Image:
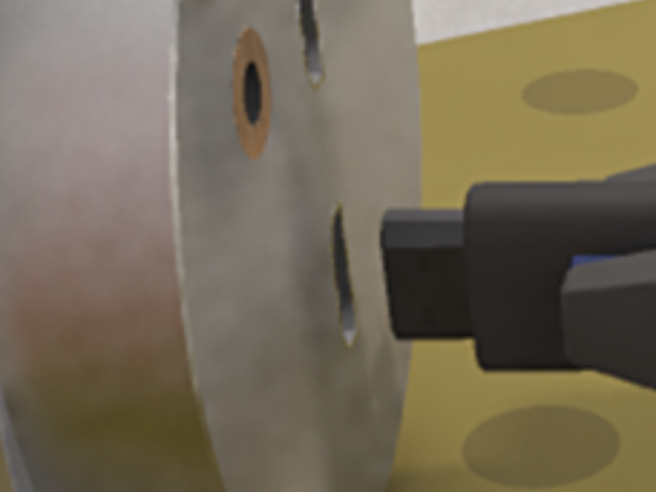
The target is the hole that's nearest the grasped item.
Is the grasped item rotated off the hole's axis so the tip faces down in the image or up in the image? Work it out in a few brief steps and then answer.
Tip at (388, 279)
10 mm back along its center line: (483, 278)
If it were straight, that would be at (483, 281)
The difference has a component of 2.6 px up in the image
At about 9.71 px/mm, that's 2.6 / 9.71 = 0.3 mm
Its rear end leans asin(0.3 / 10) = 2° that way, so its tip points down in the image
Answer: Down

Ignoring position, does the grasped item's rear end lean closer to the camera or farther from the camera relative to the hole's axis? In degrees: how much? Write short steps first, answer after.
If it were straight, the grasped item would be seen about 77° from end-on
It's seen about 79° from end-on
Its rear end leans 79 - 77 = 2° farther from the camera, so its tip points closer to the camera
Answer: Farther, 2 deg

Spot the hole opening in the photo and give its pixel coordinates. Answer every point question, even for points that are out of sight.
(342, 280)

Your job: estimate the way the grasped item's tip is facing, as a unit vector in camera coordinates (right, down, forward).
[-1.00, 0.01, 0.06]

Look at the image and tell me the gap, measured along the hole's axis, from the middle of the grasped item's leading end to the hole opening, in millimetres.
4.9 mm

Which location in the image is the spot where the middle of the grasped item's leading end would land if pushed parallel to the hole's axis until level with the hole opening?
(342, 279)
